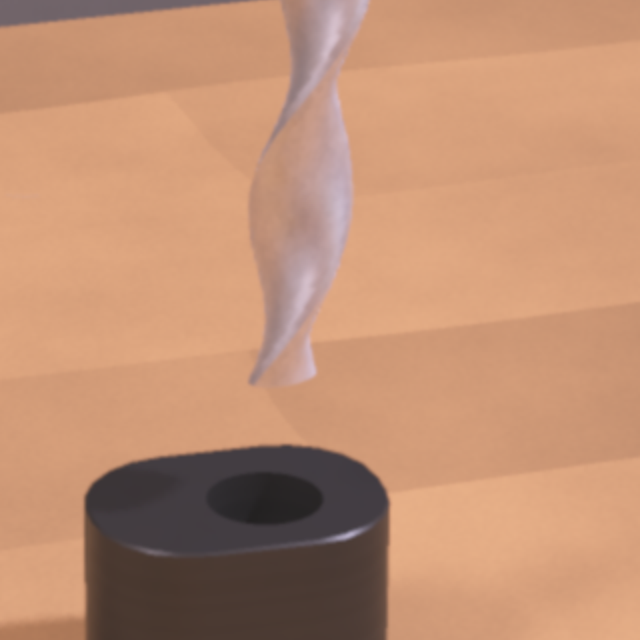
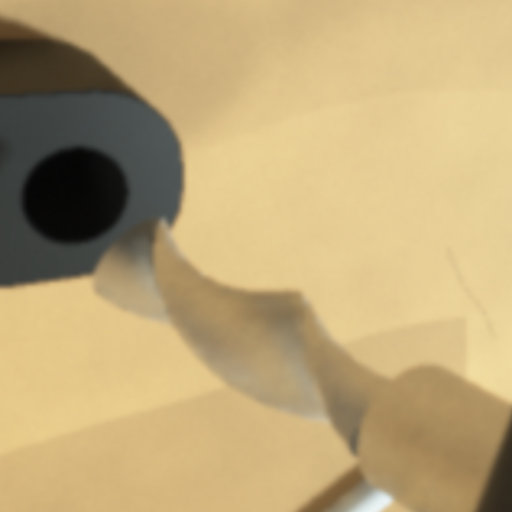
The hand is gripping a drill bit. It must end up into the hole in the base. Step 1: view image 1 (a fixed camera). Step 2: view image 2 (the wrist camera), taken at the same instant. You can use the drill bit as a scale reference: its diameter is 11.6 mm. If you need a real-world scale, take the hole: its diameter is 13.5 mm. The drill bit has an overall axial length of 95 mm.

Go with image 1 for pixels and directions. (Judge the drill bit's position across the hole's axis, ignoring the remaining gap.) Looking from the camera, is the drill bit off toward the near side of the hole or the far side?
Near side
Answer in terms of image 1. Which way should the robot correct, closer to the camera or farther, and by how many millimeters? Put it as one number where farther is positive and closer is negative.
+1.2 mm
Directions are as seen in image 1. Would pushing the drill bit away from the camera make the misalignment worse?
No
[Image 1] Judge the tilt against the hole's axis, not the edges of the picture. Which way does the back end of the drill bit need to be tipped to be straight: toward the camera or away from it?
The back end needs to be tipped toward the camera.
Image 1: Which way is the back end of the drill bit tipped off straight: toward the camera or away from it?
The back end is tipped away from the camera.
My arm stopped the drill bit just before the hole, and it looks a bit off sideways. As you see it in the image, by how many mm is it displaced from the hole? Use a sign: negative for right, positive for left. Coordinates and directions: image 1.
-1.8 mm
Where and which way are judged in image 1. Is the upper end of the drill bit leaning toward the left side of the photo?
No
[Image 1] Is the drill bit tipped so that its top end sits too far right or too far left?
right
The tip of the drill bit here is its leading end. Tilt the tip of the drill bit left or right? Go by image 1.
Right
